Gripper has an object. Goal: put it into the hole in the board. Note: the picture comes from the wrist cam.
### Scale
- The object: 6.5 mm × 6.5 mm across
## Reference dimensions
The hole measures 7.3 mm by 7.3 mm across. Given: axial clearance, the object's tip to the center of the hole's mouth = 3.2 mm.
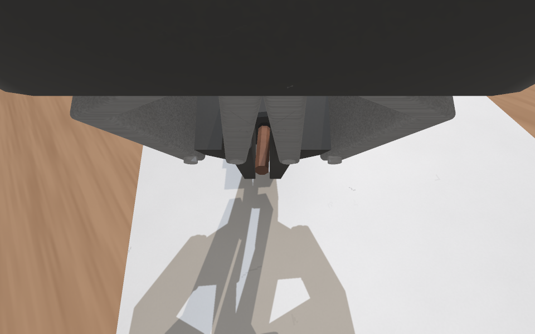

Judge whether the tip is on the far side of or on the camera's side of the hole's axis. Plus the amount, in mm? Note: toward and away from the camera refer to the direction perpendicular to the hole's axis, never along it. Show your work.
Tip at (264, 130), hole at (264, 127)
Gap along the axis ≈ 3.2 mm
Pushed straight in, it lands at (264, 126)
Its miss has a component of 1.2 px towards the camera
Scale that way ≈ 1.34 px/mm
Offset = 1.2 / 1.34 = 0.9 mm
Answer: 0.9 mm to the camera's side
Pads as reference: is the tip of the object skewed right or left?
Right
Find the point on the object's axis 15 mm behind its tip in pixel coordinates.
(263, 150)
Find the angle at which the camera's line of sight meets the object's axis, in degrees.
42
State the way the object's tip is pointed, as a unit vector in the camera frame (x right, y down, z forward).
[0.05, -0.76, 0.64]
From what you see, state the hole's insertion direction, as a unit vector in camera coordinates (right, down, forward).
[0.00, -0.79, 0.61]
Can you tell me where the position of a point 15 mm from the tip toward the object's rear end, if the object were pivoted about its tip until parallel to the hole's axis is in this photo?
(264, 151)
